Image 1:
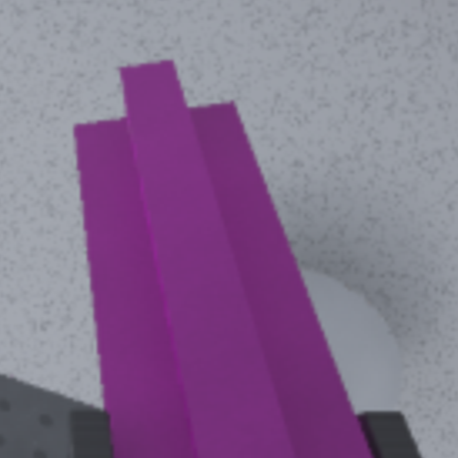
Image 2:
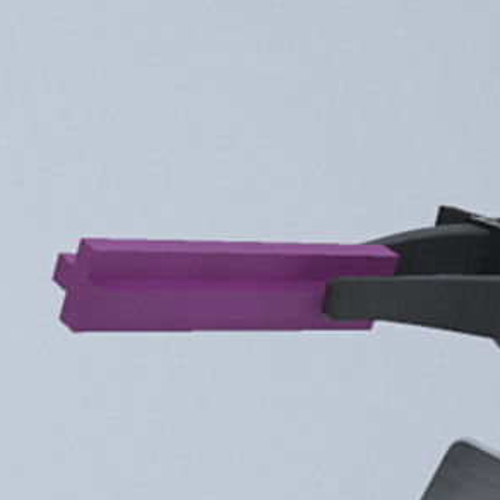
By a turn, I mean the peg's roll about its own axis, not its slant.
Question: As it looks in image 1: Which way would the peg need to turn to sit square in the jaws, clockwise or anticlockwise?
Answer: Clockwise
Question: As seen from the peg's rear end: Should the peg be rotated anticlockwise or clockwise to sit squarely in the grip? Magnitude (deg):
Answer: Clockwise, 10°
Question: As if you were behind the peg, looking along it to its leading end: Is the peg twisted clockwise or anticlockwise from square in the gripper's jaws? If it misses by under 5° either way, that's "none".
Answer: Anticlockwise
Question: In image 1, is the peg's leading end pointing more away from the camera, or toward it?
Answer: Away
